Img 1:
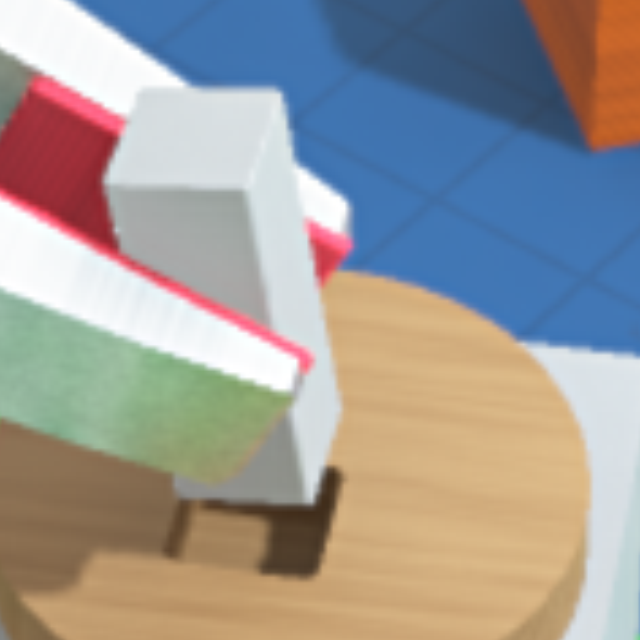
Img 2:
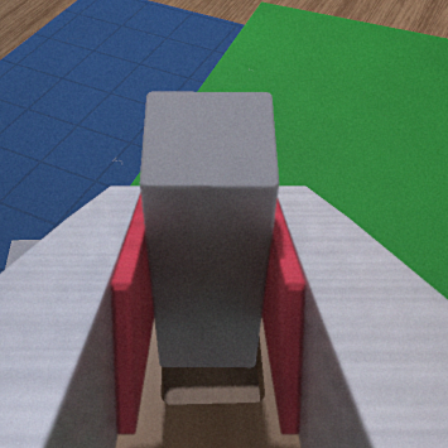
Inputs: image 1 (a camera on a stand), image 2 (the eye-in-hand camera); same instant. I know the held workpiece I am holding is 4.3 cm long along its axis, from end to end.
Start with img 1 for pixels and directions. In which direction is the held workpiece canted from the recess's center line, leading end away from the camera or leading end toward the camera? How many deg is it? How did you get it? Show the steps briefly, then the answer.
If it were straight, the held workpiece would be seen about 44° from end-on
It's seen about 46° from end-on
Its top leans 46 - 44 = 2° away from the camera, so its leading end points toward the camera
Answer: toward, 2°
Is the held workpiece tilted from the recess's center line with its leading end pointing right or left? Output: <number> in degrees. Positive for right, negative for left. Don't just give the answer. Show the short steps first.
Leading end at (259, 452)
30 mm back along its center line: (214, 237)
If it were straight, that would be at (252, 239)
The difference has a component of 38.4 px left
At about 10.13 px/mm, that's 38.4 / 10.13 = 3.8 mm
Its top leans asin(3.8 / 30) = 7° that way, so its leading end points right
Answer: 7
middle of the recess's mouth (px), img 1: (254, 513)
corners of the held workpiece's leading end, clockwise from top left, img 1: (208, 399), (342, 407), (312, 507), (174, 498)
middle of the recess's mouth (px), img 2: (211, 358)
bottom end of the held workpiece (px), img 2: (207, 324)
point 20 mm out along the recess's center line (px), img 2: (212, 281)
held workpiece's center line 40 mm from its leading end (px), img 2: (209, 155)
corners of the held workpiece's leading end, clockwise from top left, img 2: (162, 284), (252, 284), (255, 368), (158, 367)
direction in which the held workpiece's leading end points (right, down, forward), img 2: [-0.01, 0.63, 0.78]
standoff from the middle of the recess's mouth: 8.6 mm
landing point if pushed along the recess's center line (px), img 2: (207, 355)
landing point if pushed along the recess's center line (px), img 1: (261, 509)
